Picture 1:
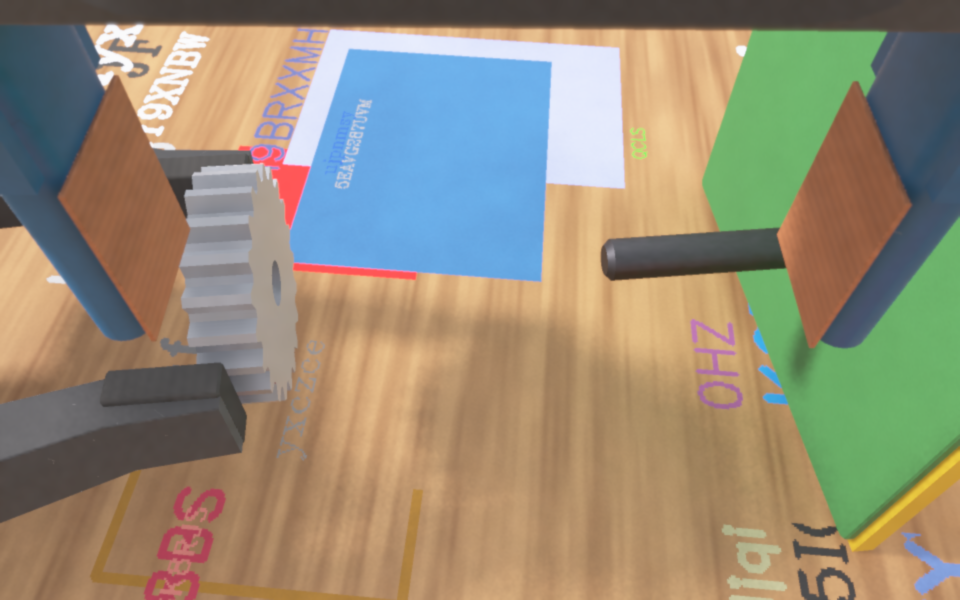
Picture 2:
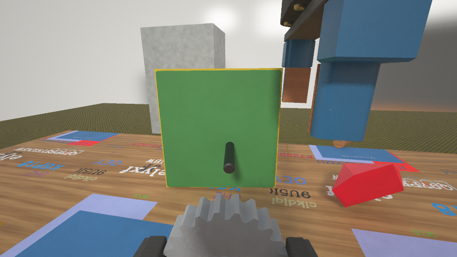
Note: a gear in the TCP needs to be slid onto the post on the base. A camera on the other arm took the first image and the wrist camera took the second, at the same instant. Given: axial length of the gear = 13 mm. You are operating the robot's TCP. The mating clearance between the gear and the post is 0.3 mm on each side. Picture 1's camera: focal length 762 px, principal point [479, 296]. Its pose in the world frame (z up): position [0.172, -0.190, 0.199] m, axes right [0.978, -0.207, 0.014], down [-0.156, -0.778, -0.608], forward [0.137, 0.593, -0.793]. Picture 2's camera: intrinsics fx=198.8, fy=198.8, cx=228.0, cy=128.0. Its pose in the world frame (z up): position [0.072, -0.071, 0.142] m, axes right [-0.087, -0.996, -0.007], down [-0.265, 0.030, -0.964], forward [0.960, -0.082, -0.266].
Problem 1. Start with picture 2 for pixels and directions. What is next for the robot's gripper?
It's lined up and straight, so guide it straight on.
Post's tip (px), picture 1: [604, 260]
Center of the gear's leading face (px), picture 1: [276, 283]
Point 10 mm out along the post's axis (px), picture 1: [561, 263]
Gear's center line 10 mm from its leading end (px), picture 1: [231, 286]
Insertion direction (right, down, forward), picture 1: [0.99, -0.07, 0.07]
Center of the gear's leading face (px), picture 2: [226, 241]
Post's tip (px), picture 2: [229, 169]
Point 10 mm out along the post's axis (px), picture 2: [228, 174]
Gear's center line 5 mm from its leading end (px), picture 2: [225, 249]
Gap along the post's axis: 75 mm
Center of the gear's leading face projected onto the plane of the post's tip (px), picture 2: [229, 169]
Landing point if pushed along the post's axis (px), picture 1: [604, 260]
